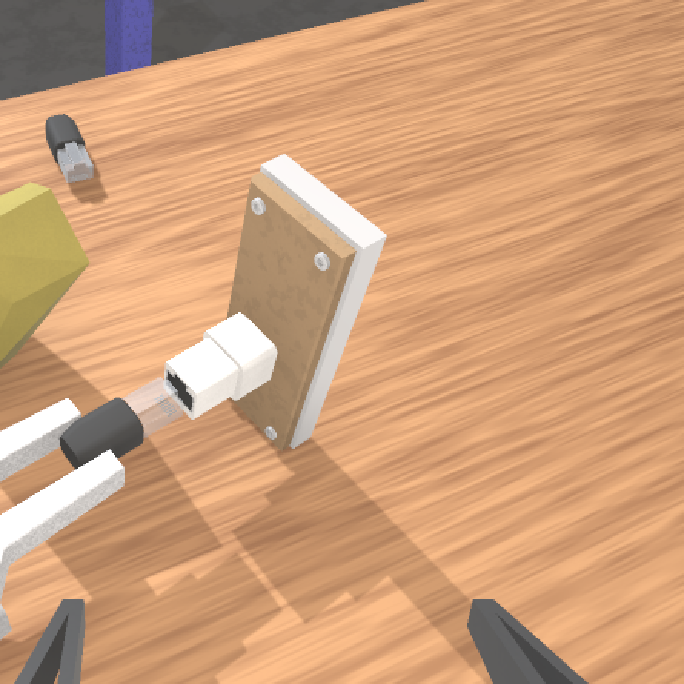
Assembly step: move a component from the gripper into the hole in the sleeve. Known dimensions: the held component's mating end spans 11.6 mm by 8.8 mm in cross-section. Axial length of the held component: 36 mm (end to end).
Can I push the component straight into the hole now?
Yes. It's lined up and straight, so guide it straight in.

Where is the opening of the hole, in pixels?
[179, 391]

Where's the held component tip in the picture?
[172, 395]

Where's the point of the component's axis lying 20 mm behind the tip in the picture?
[116, 428]

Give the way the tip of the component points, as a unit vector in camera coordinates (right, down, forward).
[0.81, -0.47, 0.35]

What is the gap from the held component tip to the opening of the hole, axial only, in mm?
3 mm

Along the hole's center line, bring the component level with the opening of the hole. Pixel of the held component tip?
[179, 391]

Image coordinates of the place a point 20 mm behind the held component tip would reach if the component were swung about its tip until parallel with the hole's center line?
[116, 428]
